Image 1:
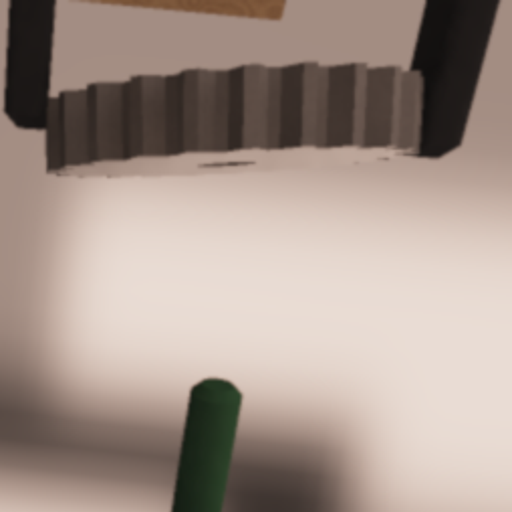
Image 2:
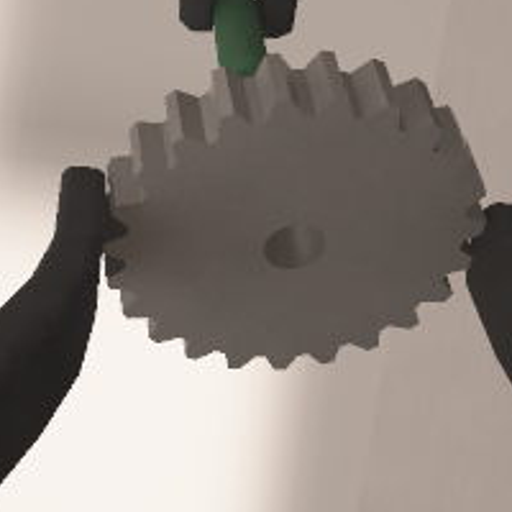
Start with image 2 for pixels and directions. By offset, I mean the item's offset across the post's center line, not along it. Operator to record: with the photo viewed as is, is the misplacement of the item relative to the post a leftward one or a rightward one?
Rightward
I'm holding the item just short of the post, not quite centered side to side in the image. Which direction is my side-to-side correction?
Leftward.
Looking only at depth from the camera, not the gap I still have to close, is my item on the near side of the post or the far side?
It's on the far side.
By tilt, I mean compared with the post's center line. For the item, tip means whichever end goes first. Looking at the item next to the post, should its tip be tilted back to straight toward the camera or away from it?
Its tip should be tilted back away from the camera.
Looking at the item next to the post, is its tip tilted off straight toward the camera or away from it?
Its tip is tilted off toward the camera.
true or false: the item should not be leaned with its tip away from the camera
false
